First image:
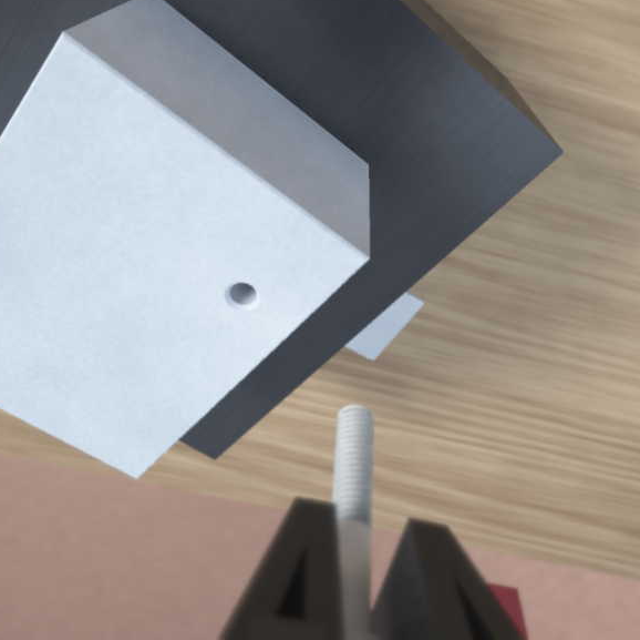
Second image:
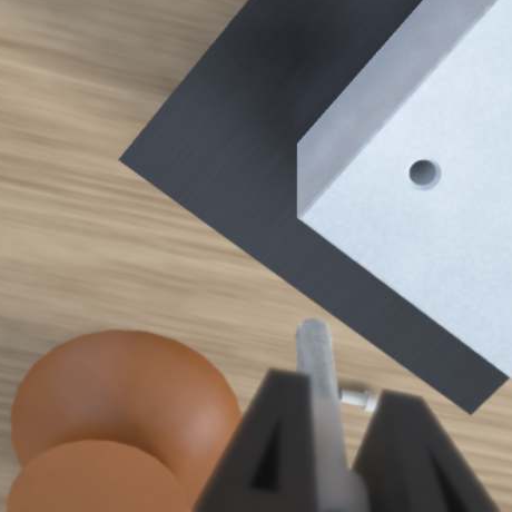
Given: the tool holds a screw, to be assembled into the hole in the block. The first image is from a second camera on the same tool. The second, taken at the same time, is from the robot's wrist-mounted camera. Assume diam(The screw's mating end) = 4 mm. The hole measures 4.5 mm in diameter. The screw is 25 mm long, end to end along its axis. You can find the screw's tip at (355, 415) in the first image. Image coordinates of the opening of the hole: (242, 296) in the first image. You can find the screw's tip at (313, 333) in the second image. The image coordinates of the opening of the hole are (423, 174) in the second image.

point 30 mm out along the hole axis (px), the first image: (193, 457)
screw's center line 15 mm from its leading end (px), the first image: (349, 560)
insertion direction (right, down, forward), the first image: [0.03, -0.47, 0.88]
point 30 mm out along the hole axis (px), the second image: (481, 281)
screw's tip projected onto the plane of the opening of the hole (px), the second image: (308, 213)
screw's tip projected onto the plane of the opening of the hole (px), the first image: (358, 264)
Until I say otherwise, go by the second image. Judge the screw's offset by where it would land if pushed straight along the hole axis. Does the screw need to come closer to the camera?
Yes.
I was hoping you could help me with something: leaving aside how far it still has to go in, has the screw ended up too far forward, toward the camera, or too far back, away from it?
back
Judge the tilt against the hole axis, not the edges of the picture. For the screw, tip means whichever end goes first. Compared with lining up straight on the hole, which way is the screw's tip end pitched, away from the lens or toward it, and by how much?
Away from the lens, 4°
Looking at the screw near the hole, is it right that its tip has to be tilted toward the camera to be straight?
Yes
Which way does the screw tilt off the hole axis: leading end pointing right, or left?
left
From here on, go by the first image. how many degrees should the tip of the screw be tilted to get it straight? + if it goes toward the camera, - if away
-4°
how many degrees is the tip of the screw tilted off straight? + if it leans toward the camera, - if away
+4°
